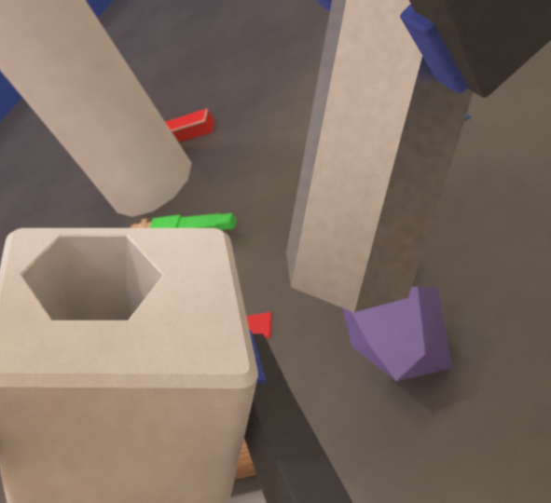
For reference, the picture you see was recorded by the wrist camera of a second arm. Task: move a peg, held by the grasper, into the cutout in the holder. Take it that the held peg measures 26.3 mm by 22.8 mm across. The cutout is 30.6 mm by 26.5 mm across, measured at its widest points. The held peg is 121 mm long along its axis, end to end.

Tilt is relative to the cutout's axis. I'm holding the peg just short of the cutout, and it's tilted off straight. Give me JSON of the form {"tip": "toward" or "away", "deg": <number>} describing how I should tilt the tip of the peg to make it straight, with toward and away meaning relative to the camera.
{"tip": "away", "deg": 8}

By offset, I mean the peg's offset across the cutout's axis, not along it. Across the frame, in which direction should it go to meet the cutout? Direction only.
left

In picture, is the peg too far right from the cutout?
Yes

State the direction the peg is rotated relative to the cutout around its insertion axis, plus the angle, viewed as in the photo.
counterclockwise, 22°
